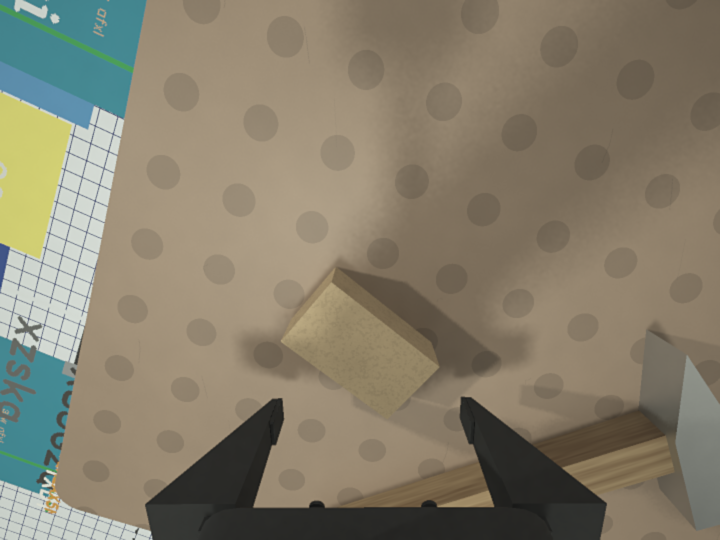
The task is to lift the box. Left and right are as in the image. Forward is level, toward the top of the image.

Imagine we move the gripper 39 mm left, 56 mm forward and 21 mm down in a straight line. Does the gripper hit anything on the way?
Yes
